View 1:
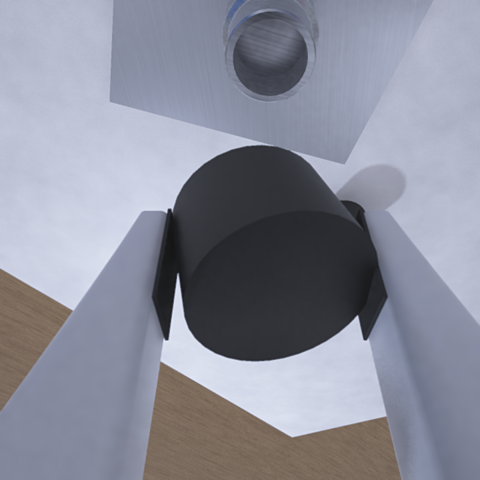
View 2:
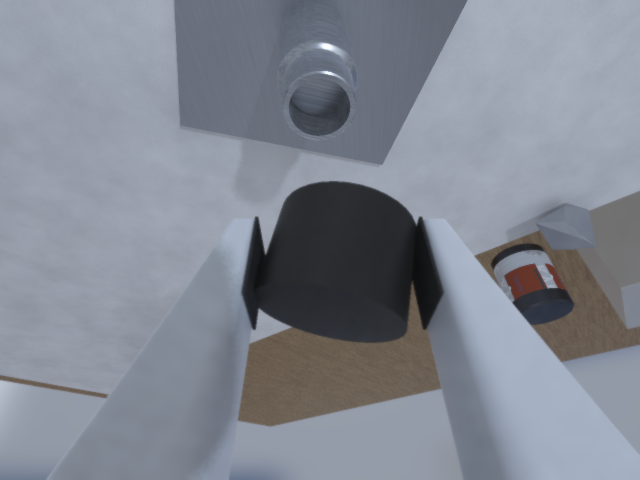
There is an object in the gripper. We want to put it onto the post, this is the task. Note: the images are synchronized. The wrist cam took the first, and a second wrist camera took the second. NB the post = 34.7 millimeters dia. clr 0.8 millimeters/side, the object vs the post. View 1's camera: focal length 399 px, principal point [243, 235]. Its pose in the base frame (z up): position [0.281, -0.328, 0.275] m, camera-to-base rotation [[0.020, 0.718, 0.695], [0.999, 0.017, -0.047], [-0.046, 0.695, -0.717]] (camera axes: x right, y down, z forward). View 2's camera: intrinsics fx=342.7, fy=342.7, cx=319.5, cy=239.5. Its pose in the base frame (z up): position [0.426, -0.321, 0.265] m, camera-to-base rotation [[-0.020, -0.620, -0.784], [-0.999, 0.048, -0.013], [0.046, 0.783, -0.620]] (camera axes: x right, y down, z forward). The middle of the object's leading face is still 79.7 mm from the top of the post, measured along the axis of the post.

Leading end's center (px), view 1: [250, 218]
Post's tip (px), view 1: [270, 59]
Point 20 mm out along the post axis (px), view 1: [270, 82]
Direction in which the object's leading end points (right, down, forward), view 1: [-0.22, -0.58, 0.79]
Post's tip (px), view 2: [319, 109]
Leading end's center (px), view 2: [347, 225]
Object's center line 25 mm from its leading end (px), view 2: [330, 304]
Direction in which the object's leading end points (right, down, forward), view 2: [0.22, -0.84, 0.49]
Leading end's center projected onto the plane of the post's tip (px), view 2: [330, 88]
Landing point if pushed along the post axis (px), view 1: [257, 85]
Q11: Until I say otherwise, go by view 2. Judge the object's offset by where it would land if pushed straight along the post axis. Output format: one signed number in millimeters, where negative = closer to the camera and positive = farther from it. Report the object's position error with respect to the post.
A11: -9.3
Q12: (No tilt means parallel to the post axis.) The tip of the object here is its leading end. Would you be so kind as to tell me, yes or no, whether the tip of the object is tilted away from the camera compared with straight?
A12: No
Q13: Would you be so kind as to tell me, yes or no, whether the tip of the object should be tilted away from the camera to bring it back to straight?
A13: Yes
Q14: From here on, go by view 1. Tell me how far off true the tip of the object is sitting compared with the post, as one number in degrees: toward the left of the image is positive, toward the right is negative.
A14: 15.3°
